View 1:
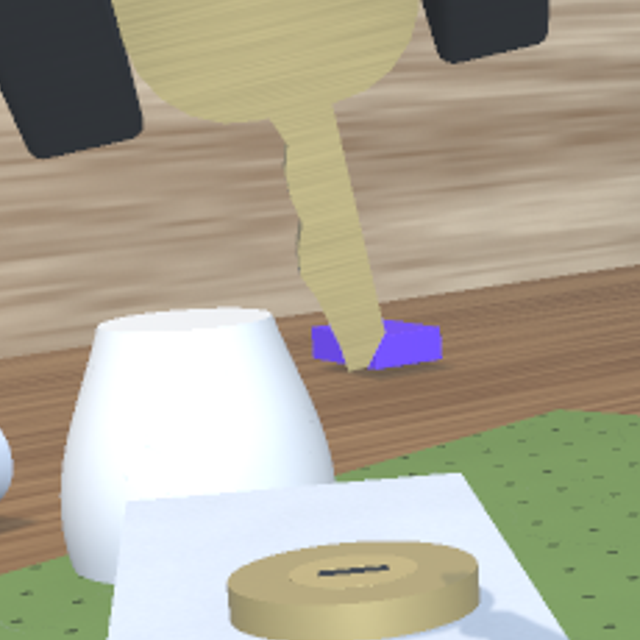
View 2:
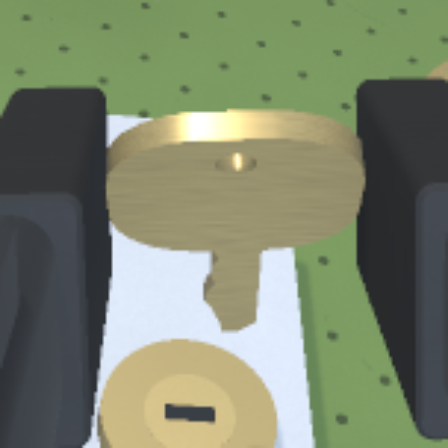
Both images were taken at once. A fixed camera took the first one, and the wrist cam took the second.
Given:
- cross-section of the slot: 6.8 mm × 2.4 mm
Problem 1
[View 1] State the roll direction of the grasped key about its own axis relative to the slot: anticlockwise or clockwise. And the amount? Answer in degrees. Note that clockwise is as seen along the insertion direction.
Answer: 1 deg anticlockwise

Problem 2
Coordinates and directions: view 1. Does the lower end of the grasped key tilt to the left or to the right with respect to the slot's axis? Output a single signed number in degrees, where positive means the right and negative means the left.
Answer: 9

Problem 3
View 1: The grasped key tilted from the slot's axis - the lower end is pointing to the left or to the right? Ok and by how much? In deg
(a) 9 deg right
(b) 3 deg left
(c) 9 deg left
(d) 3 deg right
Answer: a

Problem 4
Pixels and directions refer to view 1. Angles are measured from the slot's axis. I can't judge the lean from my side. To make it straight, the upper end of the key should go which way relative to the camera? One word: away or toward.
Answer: away

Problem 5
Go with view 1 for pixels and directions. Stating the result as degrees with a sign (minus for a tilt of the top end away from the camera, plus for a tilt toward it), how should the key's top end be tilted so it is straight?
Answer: -18°

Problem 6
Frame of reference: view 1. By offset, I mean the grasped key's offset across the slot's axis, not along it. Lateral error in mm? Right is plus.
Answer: 1.8 mm

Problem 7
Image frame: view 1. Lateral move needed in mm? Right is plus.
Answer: -1.8 mm
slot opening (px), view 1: (353, 571)
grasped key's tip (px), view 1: (357, 364)
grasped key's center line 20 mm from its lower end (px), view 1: (310, 170)
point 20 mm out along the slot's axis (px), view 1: (338, 367)
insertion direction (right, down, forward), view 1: [0.05, 0.98, 0.19]
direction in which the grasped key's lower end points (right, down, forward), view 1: [0.15, 0.86, 0.49]
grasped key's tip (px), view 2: (229, 324)
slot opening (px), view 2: (189, 413)
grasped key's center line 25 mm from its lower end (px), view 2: (232, 242)
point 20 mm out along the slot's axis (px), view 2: (214, 321)
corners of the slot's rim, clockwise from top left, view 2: (164, 403), (214, 407), (215, 422), (164, 419)
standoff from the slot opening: 2.02 cm
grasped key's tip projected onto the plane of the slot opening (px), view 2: (202, 416)
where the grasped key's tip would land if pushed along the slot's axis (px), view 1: (371, 570)
